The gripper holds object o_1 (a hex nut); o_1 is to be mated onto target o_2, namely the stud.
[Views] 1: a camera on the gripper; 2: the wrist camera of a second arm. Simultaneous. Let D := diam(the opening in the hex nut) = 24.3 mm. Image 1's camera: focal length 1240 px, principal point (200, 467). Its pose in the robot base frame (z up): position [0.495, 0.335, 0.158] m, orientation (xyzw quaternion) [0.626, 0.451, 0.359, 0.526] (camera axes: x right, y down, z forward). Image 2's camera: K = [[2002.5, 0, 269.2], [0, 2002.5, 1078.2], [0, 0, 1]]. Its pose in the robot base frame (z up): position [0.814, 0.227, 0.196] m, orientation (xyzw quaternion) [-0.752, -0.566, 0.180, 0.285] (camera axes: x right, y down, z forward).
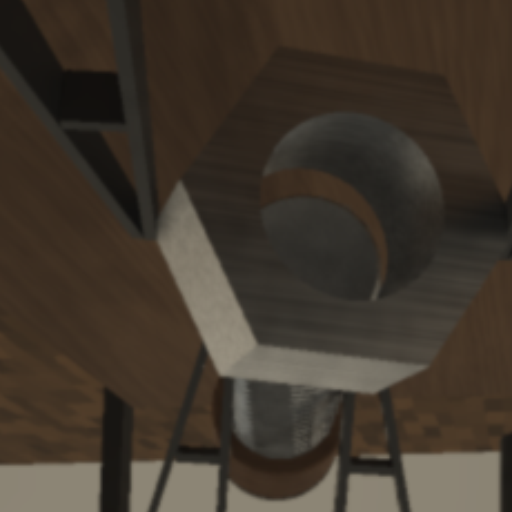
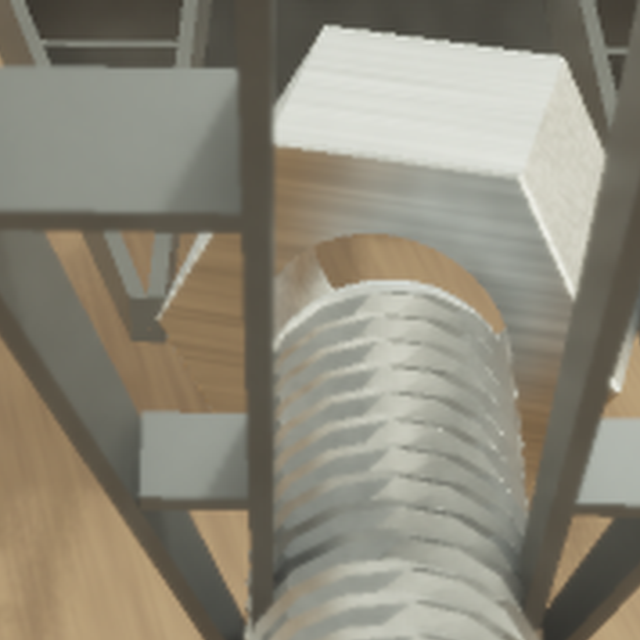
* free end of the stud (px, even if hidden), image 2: (384, 394)
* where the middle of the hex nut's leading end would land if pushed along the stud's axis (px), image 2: (384, 394)
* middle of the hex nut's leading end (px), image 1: (305, 251)
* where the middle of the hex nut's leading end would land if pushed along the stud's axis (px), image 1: (303, 266)
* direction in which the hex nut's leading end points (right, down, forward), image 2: [-0.26, 0.78, -0.57]
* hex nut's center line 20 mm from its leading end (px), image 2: (429, 239)

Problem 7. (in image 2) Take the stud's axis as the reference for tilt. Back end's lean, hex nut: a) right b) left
a
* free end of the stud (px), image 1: (303, 267)

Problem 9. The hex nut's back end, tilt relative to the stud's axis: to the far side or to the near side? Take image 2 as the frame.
near side

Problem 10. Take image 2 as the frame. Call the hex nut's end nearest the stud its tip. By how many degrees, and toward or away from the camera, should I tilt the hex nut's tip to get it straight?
2 degrees, toward the camera.
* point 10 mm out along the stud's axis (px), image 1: (307, 242)
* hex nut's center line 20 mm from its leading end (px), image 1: (352, 206)
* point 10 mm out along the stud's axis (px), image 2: (382, 334)
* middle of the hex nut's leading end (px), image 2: (383, 356)
